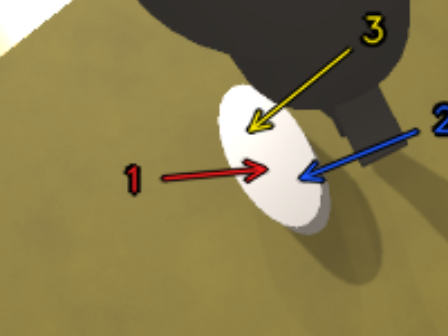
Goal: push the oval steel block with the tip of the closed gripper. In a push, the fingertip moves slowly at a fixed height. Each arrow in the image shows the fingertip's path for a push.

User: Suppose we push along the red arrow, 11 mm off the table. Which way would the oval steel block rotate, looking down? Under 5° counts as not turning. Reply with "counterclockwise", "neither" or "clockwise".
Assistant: neither

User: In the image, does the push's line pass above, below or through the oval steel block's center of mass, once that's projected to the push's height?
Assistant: Through it

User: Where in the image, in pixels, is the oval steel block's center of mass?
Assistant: (277, 163)

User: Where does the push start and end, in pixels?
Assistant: From (164, 178) to (264, 169)
